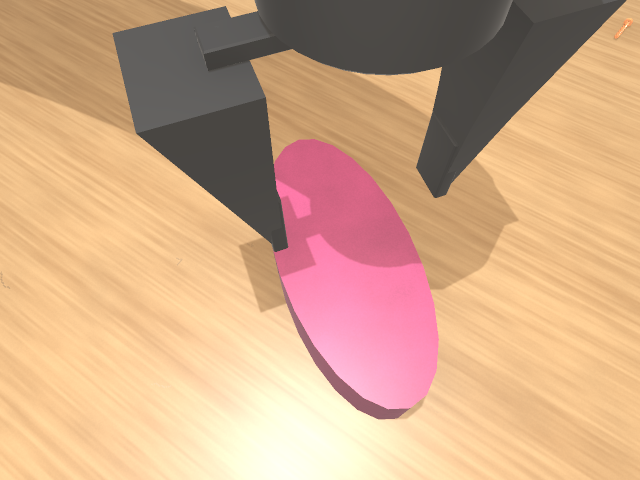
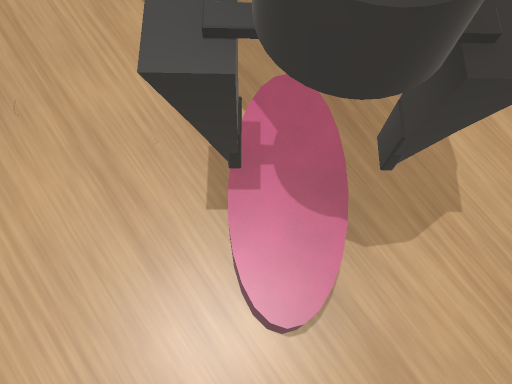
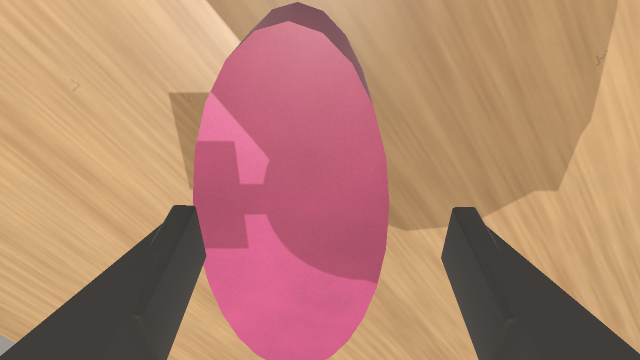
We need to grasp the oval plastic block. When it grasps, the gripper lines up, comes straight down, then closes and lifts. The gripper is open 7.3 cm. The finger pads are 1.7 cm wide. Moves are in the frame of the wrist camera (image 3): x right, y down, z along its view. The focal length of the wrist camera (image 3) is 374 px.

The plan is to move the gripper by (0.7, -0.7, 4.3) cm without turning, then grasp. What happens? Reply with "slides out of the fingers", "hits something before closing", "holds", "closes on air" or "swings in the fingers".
hits something before closing

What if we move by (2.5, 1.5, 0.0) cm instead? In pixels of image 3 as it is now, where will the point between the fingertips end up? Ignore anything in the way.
(405, 283)
